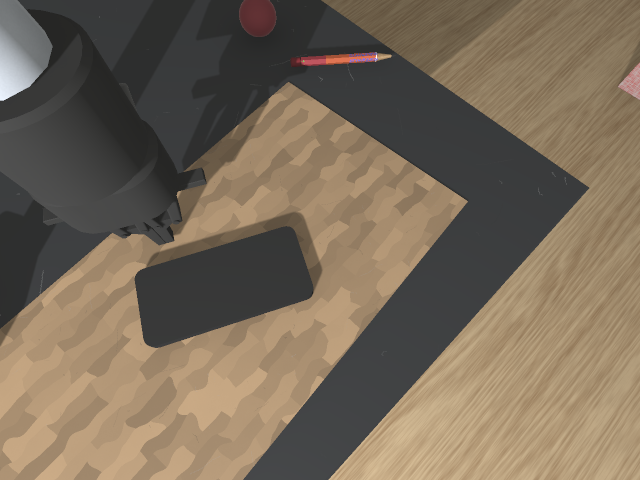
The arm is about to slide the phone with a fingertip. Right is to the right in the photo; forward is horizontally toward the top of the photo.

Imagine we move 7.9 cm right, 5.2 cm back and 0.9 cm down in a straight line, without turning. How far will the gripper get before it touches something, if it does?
About 2.4 cm
